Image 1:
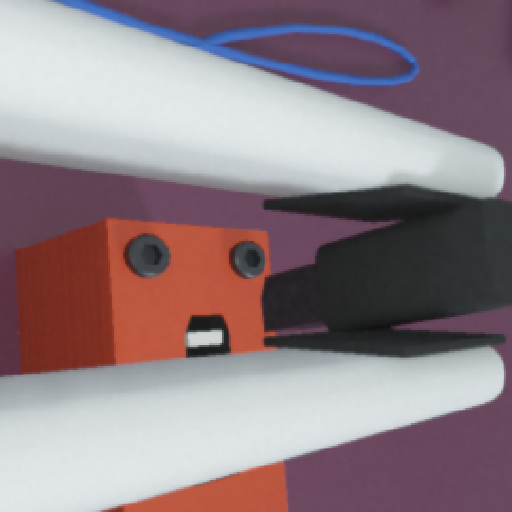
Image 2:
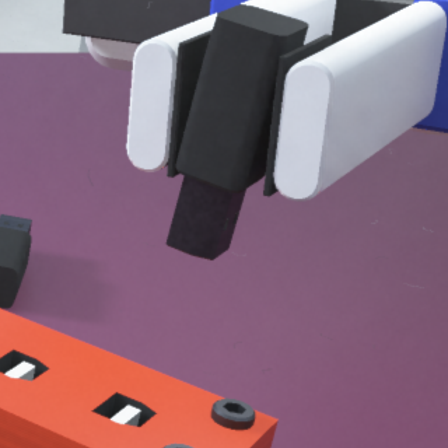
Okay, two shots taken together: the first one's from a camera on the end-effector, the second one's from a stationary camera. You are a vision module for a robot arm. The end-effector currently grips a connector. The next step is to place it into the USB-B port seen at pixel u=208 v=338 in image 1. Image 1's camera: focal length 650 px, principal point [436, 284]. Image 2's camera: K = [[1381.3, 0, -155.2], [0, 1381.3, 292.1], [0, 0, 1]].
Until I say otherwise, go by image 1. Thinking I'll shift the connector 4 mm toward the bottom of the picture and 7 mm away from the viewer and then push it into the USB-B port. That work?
Not yet. Tilt the connector's rear end 3 deg toward the bottom of the picture, pivoting on its tip. Then make that move, and guide it straight in.
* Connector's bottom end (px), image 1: [283, 304]
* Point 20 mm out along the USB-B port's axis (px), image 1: [288, 329]
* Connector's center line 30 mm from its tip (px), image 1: [470, 260]
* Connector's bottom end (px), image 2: [198, 246]
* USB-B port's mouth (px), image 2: [126, 410]
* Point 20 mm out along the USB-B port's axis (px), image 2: [150, 296]
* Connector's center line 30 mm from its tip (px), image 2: [252, 57]
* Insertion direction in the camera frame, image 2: [-0.09, 0.89, 0.44]
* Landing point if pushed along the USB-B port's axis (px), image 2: [163, 403]
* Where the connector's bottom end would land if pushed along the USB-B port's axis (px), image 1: [169, 320]
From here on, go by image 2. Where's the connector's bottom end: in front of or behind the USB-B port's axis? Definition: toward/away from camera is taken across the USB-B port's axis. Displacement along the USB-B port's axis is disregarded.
Behind
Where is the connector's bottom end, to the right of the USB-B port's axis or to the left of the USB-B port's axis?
Right
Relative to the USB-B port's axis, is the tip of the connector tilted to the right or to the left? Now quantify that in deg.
Left, 3 deg
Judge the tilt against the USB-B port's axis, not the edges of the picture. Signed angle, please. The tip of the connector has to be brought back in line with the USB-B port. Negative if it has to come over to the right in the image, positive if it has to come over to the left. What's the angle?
-3°
